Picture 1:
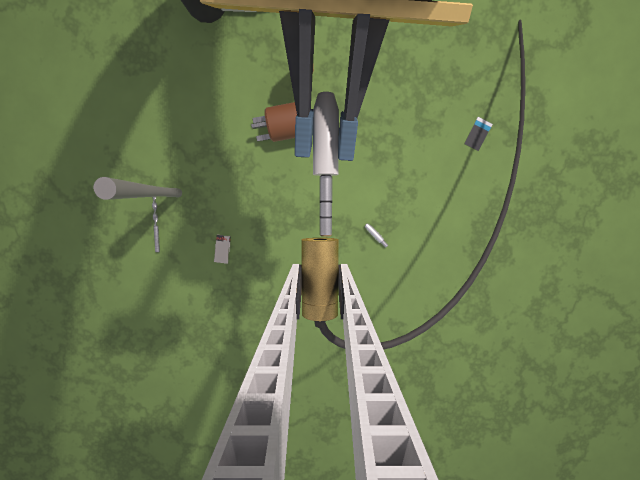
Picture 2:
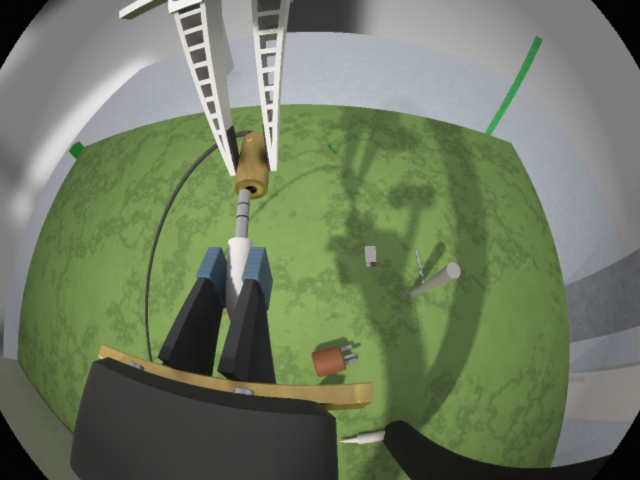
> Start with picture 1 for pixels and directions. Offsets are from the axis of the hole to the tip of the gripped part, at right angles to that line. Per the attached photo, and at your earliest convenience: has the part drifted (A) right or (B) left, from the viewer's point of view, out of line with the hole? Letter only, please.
A
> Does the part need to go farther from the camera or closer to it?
Farther from the camera, by 1.4 mm.
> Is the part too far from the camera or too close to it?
Too close to the camera, by 1.4 mm.
